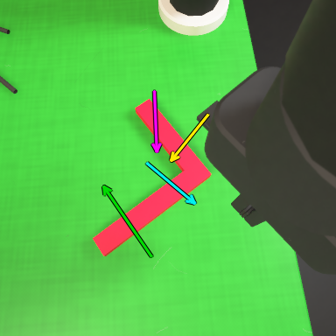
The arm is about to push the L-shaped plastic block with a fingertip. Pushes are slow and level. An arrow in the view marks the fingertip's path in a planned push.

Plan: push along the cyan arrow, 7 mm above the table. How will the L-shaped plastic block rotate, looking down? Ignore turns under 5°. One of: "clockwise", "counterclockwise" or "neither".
neither
